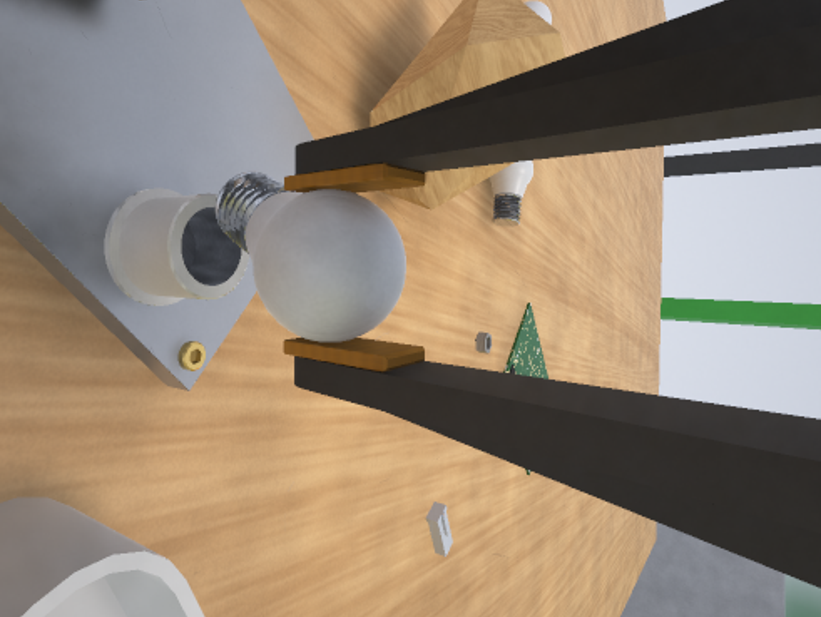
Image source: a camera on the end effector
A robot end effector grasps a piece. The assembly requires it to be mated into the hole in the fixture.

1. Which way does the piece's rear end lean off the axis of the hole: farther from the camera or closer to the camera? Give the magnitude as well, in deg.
closer, 19°
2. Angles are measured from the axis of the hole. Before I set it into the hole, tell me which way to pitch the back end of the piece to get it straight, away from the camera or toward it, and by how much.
Away from the camera by 19°
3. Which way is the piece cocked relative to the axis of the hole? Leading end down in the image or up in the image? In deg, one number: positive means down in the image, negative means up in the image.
-21
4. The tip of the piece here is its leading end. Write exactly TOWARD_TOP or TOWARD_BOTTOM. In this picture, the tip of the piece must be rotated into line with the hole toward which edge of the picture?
TOWARD_BOTTOM
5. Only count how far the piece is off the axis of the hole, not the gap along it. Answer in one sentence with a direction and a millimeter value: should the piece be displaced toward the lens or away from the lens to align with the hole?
It should be displaced 5.9 mm toward the lens.
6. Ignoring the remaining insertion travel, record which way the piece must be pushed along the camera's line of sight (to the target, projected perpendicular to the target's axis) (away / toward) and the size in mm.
Toward, 5.9 mm
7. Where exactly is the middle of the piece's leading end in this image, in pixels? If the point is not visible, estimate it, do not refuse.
(247, 205)
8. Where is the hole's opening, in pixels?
(213, 246)
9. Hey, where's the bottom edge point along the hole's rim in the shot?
(215, 285)
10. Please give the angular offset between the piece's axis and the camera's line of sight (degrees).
32°
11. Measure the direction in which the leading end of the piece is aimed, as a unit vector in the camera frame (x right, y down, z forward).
[-0.55, -0.38, 0.74]
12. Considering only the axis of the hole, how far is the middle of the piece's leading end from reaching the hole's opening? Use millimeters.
3.6 mm
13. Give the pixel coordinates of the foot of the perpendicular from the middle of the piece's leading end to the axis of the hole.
(226, 246)
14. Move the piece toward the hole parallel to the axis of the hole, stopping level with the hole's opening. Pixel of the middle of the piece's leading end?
(234, 206)
